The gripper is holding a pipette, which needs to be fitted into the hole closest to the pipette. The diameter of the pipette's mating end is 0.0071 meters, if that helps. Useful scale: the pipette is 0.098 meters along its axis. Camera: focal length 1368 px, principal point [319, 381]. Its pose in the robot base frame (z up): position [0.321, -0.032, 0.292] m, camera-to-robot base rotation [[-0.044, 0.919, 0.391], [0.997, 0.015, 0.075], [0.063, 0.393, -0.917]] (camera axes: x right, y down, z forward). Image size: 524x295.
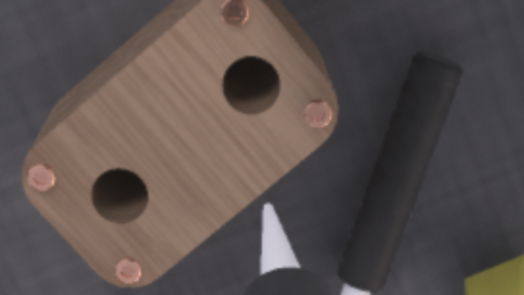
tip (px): [268, 208]
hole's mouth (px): [251, 85]
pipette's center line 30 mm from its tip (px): [281, 279]
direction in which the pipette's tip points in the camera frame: [-0.09, -0.42, 0.90]
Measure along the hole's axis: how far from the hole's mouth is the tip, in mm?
Unclear from nearly end-on: probably 56 to 85 mm. A look from the side would help.
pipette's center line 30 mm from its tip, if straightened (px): [274, 272]
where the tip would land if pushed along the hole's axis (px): [257, 101]
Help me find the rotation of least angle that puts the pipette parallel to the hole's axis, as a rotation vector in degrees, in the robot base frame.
[2, -2, 0]
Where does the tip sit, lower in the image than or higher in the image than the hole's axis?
lower
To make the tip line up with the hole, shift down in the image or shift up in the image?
up
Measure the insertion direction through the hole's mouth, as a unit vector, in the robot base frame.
[0.00, 0.00, -1.00]
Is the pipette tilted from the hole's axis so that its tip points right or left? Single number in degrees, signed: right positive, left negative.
-2
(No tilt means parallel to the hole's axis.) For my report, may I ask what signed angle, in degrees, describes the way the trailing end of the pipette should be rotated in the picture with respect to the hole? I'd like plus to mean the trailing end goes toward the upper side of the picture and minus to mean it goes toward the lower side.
+2°
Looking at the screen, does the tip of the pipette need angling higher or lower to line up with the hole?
Lower
